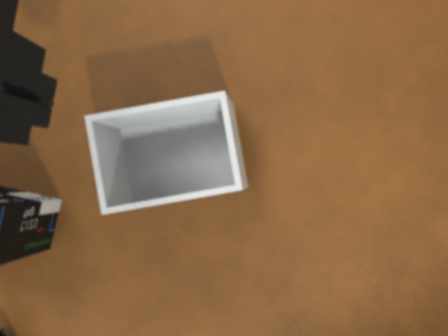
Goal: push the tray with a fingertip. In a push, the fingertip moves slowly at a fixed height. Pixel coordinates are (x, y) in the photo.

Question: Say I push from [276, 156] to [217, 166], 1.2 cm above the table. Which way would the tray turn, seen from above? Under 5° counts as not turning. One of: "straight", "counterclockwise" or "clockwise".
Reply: clockwise

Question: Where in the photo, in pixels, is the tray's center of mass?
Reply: [175, 155]

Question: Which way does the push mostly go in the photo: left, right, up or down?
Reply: left
